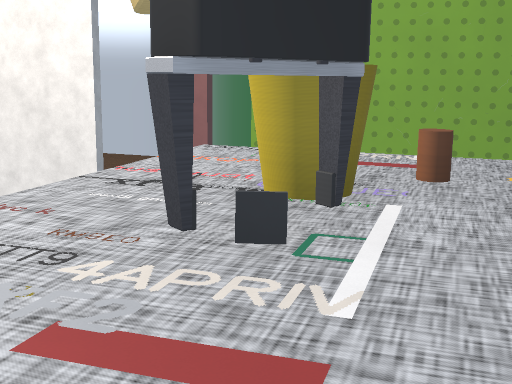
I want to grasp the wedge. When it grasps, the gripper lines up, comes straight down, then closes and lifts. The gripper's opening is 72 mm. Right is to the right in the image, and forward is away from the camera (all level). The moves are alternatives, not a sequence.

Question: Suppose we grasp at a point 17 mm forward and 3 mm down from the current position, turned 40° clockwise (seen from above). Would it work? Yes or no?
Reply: Yes

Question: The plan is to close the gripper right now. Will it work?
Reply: No.
